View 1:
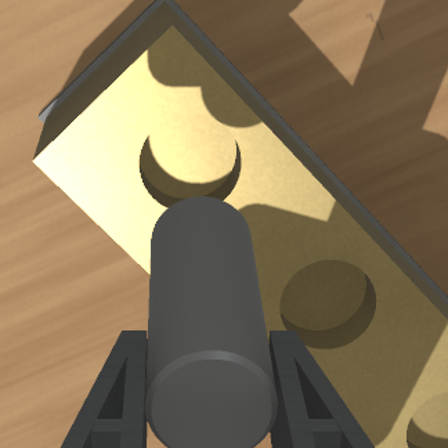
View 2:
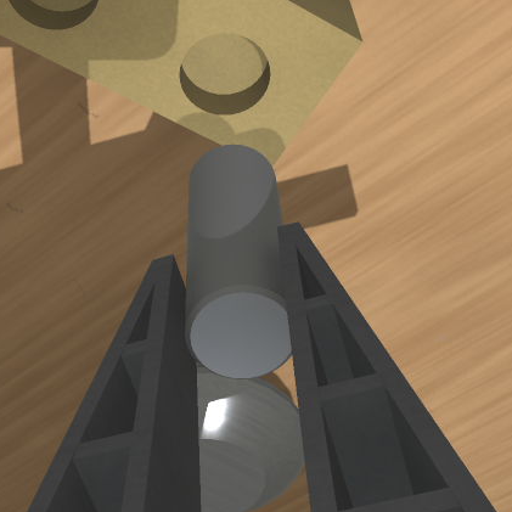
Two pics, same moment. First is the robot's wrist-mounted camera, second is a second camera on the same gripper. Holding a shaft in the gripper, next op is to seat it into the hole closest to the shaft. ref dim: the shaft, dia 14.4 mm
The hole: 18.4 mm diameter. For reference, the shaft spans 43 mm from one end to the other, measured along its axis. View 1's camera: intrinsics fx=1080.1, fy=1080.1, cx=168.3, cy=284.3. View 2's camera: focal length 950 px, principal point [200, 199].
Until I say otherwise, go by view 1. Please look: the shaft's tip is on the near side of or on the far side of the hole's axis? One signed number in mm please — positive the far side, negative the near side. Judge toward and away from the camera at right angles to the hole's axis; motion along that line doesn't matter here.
0

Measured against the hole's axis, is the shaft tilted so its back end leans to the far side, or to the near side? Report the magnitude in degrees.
6° to the far side

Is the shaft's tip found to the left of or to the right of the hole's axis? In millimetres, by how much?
1 mm left

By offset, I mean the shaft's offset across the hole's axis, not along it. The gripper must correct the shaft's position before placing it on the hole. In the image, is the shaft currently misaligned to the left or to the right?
To the left
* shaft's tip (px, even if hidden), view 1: [201, 241]
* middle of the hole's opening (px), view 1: [190, 164]
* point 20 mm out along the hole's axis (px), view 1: [197, 195]
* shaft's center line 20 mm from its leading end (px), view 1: [205, 307]
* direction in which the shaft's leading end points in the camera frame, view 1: [0.00, -0.46, 0.89]
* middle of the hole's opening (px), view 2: [224, 75]
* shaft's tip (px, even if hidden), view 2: [232, 182]
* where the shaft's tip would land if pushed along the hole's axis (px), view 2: [227, 71]
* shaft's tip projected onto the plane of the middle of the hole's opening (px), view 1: [185, 167]
